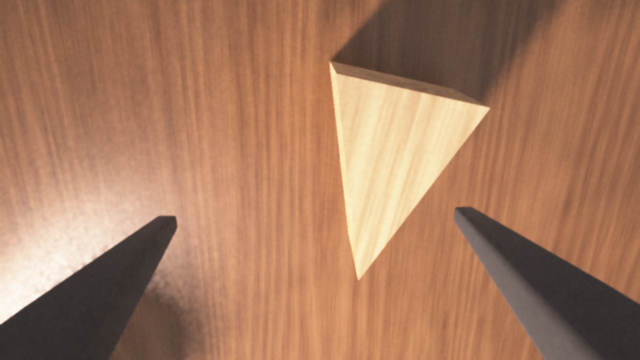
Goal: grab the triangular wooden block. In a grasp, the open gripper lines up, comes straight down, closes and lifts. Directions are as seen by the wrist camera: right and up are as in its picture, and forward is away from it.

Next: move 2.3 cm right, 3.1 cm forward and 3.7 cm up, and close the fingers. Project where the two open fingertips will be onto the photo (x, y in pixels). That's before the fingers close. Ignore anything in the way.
[265, 117] and [488, 111]

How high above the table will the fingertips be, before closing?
1.8 cm

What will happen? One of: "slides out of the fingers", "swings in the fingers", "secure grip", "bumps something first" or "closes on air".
secure grip
